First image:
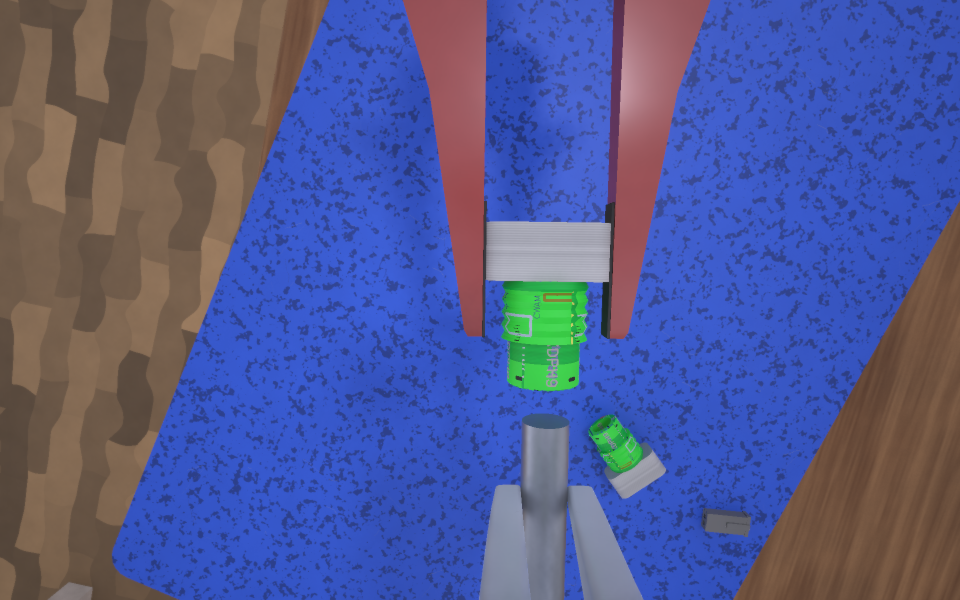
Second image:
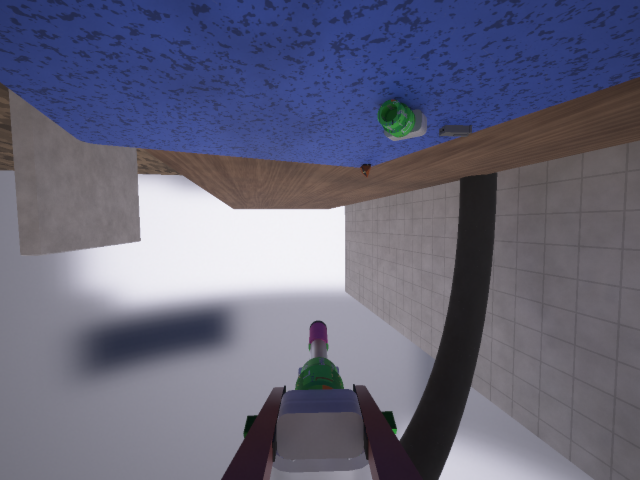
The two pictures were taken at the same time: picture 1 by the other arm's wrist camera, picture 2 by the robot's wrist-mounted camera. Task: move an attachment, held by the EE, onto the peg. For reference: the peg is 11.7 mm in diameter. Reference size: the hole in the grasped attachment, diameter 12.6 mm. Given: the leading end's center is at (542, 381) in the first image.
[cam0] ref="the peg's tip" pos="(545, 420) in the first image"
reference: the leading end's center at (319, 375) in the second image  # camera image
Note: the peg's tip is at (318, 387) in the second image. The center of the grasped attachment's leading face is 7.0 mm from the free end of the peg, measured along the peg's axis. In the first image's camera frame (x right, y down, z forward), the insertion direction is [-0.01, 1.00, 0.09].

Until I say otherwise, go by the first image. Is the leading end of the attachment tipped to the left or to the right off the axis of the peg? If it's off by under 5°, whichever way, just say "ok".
ok
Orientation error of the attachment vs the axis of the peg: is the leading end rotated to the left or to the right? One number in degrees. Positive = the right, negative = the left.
0
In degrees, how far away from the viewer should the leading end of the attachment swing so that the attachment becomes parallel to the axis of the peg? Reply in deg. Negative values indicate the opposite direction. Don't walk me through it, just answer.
0
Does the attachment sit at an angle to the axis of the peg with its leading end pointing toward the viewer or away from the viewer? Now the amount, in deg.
0°
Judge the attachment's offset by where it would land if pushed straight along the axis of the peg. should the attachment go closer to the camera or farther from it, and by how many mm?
closer to the camera, 10.5 mm
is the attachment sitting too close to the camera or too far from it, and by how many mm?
too far from the camera, 10.5 mm
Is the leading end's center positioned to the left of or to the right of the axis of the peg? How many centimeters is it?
0.10 cm left
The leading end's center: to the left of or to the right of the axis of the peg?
Left
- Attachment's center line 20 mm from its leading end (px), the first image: (544, 306)
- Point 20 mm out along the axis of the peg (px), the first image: (547, 340)
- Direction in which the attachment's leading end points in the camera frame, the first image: [-0.01, 1.00, 0.09]
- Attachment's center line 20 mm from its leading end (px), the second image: (319, 399)
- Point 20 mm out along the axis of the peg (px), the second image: (319, 412)
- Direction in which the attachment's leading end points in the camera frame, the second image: [-0.01, -0.03, 1.00]
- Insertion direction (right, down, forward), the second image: [-0.01, -0.03, 1.00]
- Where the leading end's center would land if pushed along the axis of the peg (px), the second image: (319, 368)
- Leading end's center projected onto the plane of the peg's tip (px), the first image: (541, 407)
